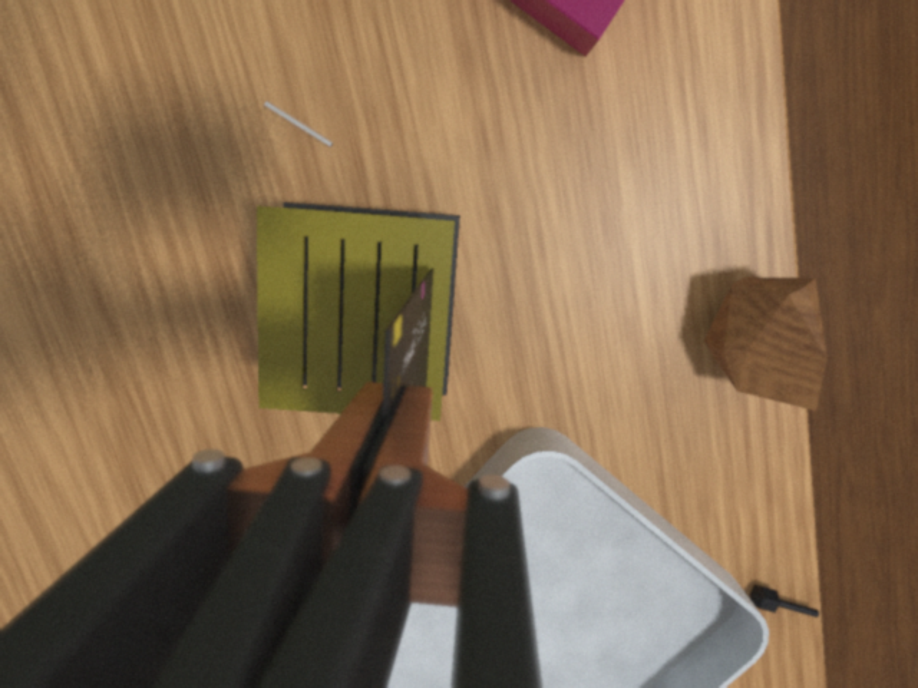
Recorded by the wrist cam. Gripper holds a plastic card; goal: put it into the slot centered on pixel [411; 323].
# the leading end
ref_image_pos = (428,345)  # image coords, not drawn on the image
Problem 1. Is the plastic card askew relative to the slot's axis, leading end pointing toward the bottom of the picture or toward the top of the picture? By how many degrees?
2° up

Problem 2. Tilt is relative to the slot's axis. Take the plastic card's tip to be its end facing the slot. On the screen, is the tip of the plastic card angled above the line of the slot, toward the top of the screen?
Yes

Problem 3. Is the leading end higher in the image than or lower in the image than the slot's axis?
Lower

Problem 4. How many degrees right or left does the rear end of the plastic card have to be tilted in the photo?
3° right.

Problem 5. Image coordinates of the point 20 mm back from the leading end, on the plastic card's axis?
(421,362)

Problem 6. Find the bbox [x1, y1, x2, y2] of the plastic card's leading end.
[422, 271, 433, 413]

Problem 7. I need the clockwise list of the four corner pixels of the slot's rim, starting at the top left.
(413,246), (418,246), (410,395), (405,395)

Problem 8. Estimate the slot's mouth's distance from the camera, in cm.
20.3 cm

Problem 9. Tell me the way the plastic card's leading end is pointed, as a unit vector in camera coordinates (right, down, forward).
[0.05, -0.28, 0.96]

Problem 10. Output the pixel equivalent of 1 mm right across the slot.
2.8

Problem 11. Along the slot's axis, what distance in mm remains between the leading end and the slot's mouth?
Can't tell exactly from nearly end-on: roughly 0 to 20 mm. A side view would help.

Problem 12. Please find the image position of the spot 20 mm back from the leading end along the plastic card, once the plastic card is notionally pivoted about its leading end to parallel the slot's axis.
(424,359)

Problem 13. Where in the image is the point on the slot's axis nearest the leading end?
(410,325)

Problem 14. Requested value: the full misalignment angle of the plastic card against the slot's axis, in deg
4
